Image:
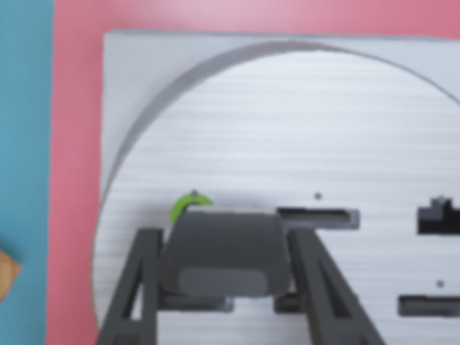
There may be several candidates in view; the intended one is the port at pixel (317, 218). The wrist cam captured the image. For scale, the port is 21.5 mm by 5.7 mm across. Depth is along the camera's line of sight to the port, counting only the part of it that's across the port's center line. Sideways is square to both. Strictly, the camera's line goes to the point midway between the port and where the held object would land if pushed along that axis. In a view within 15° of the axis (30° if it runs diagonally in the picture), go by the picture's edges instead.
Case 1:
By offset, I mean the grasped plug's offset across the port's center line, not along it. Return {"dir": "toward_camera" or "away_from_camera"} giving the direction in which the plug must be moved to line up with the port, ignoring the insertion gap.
{"dir": "away_from_camera"}
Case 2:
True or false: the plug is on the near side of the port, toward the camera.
True
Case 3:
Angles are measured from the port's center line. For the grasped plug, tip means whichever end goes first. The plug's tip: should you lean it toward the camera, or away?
toward
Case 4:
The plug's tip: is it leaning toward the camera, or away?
away
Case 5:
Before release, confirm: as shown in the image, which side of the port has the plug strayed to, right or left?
Left
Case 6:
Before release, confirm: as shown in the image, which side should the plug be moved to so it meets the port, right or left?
Right
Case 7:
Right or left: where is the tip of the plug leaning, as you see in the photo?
right
